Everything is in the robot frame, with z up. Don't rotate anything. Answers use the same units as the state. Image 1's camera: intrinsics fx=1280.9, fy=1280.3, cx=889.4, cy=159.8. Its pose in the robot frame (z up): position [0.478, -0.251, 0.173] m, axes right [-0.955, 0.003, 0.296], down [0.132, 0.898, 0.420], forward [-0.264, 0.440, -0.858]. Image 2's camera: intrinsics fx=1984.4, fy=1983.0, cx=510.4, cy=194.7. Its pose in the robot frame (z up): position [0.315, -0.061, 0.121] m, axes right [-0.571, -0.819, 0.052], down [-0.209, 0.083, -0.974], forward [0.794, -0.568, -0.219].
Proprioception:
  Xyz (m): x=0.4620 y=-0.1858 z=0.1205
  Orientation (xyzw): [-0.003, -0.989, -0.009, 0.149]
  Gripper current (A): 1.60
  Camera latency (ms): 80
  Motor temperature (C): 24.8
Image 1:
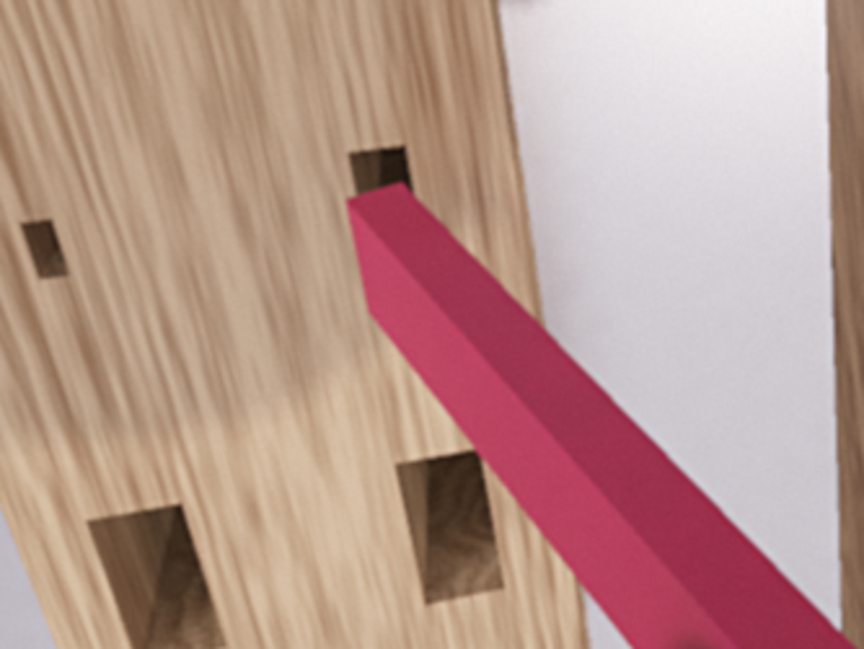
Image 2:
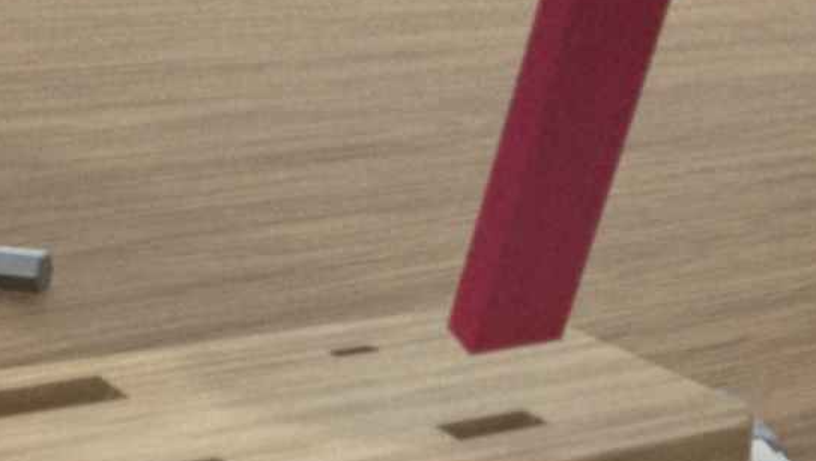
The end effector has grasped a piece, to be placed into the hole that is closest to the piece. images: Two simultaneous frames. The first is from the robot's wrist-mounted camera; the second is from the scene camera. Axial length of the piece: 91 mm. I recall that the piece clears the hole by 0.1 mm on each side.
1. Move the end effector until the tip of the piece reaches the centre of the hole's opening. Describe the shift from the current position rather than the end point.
x=0.0000 y=0.0008 z=-0.0103
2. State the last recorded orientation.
[-0.003, -0.989, -0.009, 0.149]
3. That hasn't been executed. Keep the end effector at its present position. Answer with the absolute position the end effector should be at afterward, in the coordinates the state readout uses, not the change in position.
x=0.4620 y=-0.1858 z=0.1205
